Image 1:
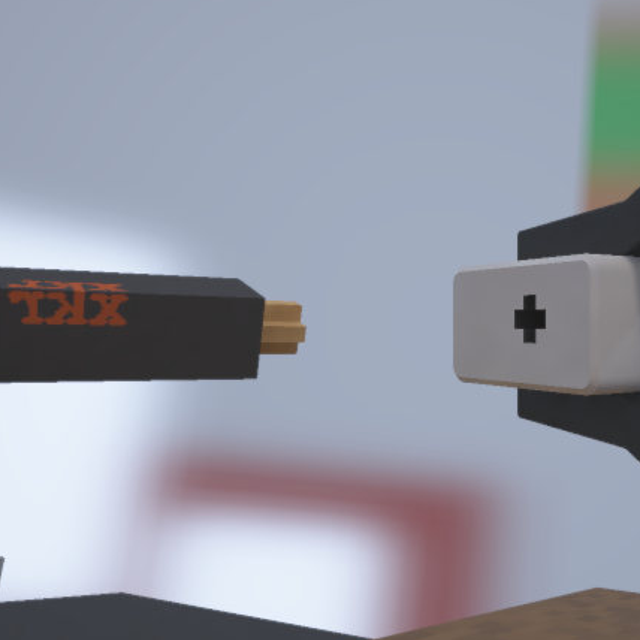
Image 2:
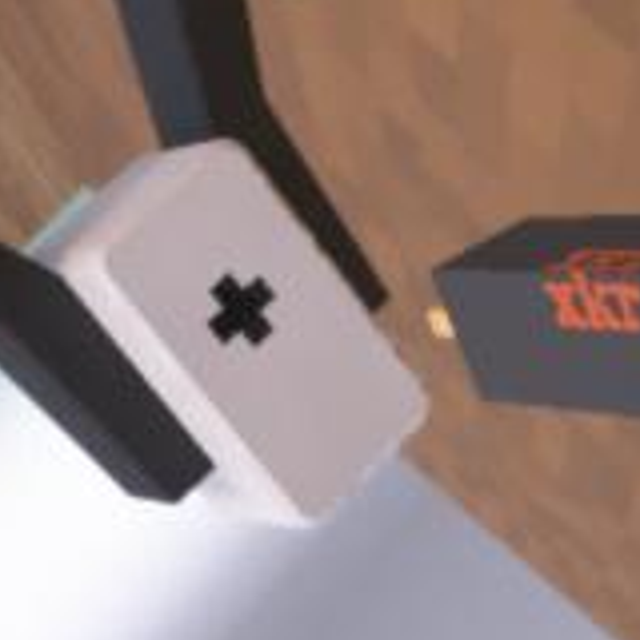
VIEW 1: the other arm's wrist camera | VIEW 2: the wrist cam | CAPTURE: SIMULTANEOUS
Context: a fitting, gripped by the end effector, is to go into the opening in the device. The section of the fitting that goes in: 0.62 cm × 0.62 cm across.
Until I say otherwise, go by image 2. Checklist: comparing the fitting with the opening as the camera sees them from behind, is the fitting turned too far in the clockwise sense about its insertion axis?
Yes
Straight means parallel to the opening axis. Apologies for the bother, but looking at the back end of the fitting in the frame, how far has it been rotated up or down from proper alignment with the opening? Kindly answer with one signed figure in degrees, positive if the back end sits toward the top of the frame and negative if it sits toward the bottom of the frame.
-2°
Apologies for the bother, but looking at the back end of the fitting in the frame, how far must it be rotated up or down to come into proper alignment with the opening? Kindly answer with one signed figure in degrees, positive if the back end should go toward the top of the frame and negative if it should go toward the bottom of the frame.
+2°
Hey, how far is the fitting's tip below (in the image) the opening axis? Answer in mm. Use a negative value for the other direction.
0
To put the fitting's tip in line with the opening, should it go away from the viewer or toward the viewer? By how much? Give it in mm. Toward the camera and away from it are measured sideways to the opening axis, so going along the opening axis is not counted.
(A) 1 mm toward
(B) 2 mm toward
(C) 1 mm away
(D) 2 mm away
B
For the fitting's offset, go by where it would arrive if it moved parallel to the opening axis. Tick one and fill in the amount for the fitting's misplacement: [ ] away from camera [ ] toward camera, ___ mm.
Away from camera, 2 mm
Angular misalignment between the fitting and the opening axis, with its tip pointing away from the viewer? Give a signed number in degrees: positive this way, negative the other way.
-1
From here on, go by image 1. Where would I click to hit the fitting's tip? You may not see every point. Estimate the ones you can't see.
(297, 327)
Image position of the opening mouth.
(529, 319)
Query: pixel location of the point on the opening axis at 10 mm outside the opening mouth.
(474, 318)
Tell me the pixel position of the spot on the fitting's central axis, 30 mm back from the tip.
(22, 322)
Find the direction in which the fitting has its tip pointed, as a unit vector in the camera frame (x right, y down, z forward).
[0.86, 0.02, 0.51]
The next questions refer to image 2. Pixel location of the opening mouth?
(241, 310)
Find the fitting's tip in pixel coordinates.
(460, 305)
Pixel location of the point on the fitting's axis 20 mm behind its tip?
(611, 312)
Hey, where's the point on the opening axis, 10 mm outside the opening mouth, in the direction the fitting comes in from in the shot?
(290, 308)
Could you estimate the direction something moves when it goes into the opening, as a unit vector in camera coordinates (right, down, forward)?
[-0.52, 0.03, 0.86]
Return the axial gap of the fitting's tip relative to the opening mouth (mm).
36 mm
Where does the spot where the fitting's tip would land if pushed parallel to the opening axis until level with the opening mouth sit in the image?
(260, 313)
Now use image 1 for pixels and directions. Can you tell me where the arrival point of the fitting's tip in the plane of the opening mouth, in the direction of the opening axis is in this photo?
(523, 327)
